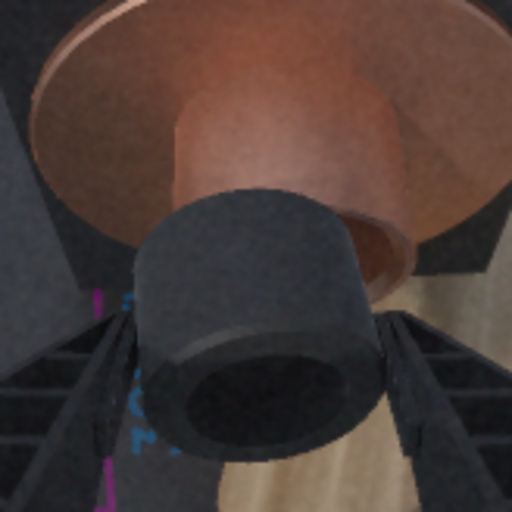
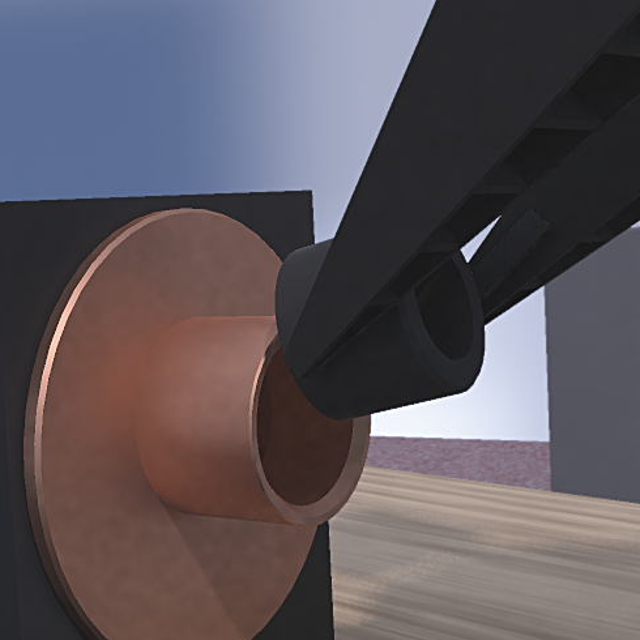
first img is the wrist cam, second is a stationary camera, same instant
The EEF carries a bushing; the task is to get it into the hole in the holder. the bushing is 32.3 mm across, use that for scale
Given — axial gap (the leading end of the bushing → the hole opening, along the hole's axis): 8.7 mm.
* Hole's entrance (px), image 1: (295, 270)
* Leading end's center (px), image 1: (244, 269)
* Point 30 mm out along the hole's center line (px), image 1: (305, 442)
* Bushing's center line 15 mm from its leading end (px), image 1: (258, 351)
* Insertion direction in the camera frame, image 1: [-0.04, -0.88, 0.48]
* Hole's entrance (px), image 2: (314, 421)
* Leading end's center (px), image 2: (324, 334)
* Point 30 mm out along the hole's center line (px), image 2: (457, 427)
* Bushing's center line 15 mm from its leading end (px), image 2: (398, 313)
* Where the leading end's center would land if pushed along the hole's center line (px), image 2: (284, 334)
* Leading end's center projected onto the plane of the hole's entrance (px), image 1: (242, 218)
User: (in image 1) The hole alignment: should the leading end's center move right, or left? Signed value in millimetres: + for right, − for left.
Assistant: 7.9
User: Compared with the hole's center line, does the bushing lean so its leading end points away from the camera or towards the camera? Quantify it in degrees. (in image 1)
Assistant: 13.1° away
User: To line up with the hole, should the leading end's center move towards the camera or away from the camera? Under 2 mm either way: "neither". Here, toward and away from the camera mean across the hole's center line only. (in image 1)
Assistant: Away
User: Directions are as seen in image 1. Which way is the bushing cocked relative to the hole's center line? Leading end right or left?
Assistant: Left
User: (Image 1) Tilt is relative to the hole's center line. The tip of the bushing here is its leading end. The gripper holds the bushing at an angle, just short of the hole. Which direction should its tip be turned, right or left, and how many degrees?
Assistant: Right, 6.2 degrees
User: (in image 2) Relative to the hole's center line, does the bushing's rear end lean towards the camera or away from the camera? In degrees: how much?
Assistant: 4.4° away
